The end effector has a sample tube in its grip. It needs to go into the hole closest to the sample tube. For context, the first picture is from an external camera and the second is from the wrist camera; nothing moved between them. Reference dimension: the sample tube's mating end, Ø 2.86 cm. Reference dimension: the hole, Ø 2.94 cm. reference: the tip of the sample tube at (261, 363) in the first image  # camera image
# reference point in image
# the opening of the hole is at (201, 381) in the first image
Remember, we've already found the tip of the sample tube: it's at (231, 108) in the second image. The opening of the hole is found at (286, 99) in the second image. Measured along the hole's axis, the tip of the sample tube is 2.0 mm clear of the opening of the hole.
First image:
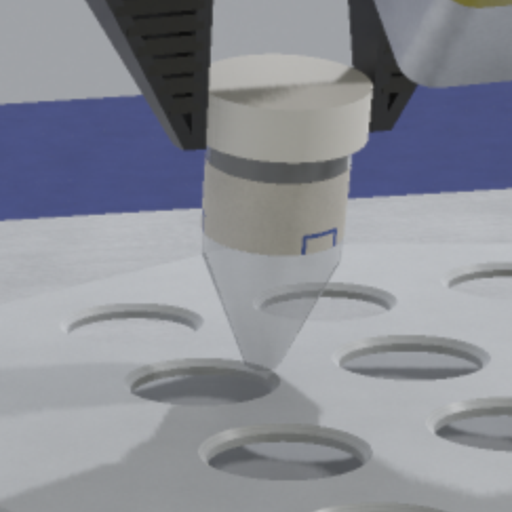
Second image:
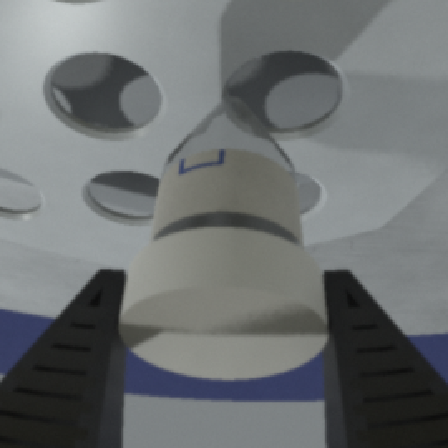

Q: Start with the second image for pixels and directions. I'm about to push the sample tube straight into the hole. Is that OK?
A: No. Tilt the sample tube's rear end 9.0° further from the camera, pivoting on its leading end. Shift the sample tube 1.37 cm to the right. Then push it straight in.
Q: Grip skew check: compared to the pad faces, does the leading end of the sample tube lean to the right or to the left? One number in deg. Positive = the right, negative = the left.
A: 1.3
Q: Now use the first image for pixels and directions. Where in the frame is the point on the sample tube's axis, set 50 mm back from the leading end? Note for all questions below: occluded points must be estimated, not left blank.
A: (279, 140)
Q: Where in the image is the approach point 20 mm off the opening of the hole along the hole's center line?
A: (199, 289)
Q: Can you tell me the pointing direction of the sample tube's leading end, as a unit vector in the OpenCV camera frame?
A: [0.02, 0.91, 0.41]
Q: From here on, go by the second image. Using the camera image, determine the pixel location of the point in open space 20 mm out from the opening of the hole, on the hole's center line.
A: (292, 163)
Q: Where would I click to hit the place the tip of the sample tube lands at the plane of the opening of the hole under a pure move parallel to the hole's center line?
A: (231, 102)
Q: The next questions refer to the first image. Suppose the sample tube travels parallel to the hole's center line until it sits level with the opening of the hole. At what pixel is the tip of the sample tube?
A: (261, 372)
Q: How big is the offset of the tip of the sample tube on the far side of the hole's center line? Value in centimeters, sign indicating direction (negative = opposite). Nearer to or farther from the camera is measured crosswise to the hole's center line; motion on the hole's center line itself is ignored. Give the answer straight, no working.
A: 0.56
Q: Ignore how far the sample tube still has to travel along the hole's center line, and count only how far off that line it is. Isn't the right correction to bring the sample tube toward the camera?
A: Yes
